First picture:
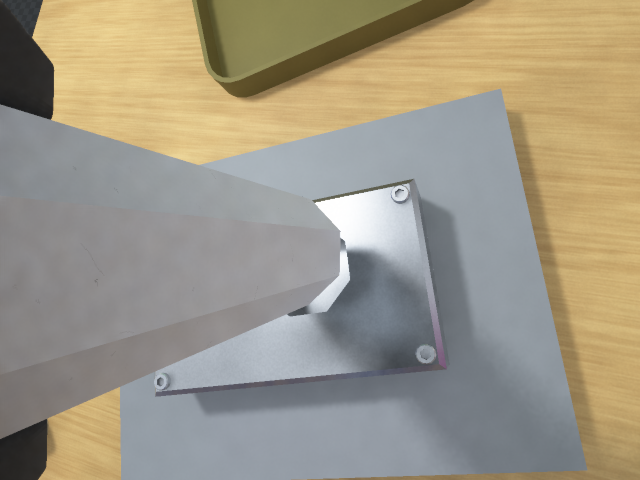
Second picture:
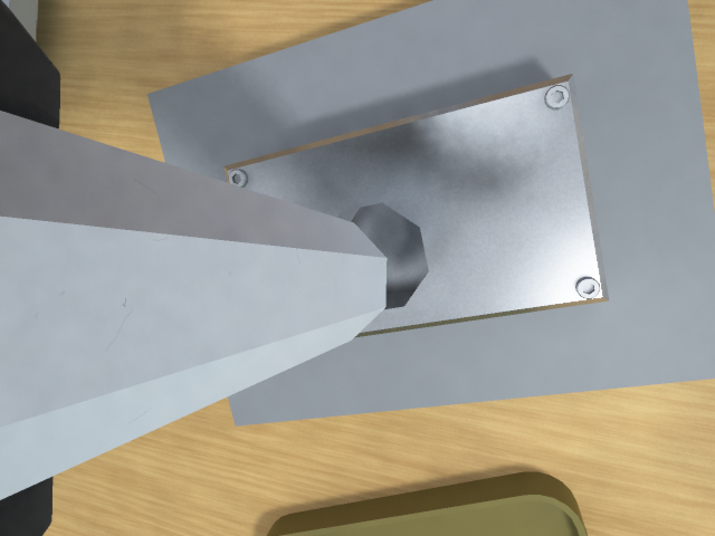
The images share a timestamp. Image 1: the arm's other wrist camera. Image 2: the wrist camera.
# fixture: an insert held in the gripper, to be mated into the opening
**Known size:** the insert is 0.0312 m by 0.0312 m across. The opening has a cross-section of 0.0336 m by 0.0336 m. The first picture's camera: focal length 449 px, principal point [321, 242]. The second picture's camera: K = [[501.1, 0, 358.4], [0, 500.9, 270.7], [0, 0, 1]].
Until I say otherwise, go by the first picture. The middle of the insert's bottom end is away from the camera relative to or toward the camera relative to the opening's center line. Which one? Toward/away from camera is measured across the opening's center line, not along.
toward

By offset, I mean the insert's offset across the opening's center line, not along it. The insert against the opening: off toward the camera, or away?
toward the camera

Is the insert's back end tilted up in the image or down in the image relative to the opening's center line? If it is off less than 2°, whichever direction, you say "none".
down

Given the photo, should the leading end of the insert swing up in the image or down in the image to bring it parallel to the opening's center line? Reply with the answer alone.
down

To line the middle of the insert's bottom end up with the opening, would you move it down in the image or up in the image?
down

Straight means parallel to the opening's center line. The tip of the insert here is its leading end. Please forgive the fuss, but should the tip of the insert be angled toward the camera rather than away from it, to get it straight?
Yes
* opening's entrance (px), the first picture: [303, 267]
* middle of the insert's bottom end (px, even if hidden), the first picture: [291, 251]
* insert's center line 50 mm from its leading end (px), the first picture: [204, 256]
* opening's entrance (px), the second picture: [372, 259]
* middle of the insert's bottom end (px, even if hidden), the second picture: [331, 280]
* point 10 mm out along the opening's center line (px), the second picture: [365, 264]
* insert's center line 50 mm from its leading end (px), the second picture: [236, 286]
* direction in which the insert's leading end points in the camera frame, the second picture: [0.28, 0.00, 0.96]
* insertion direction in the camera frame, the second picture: [0.25, -0.18, 0.95]
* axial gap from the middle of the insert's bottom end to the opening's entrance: 26 mm
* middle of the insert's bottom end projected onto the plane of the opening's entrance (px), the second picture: [355, 264]
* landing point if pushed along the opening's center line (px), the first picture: [318, 263]
